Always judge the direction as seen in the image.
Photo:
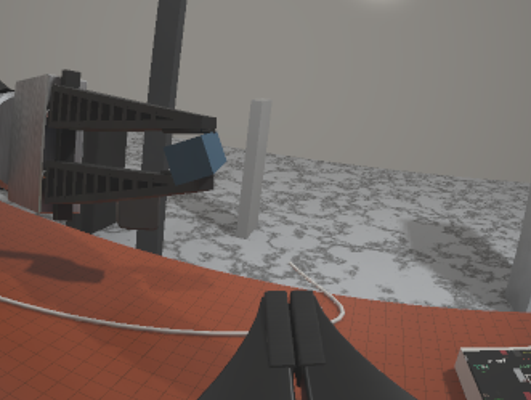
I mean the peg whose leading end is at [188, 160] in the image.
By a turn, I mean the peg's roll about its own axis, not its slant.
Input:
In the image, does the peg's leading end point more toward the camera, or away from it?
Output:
toward
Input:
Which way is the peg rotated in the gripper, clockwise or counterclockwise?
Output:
counterclockwise
